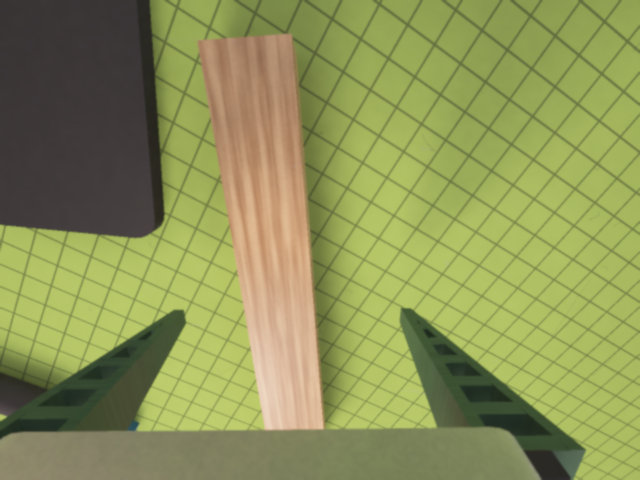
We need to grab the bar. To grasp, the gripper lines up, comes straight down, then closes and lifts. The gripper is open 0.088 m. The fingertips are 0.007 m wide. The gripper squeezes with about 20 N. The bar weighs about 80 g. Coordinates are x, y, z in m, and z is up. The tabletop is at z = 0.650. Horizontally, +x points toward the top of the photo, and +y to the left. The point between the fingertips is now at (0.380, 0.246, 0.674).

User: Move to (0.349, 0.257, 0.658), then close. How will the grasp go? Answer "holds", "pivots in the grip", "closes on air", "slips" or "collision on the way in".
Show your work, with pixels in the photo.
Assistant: Open fingertips: (186, 350) and (364, 349)
Their height above the table: 0.008 m
Way in: clear.
The fingers overlap it by 0.016 m from their tips.
Width at the pads: 0.028 m
Once gripped, the pads press on it head-on.
Weight: about 80 g
Center of mass: (282, 300), 0.030 m horizontally from the middle of where it's gripped
The pads can hold that.
Answer: holds
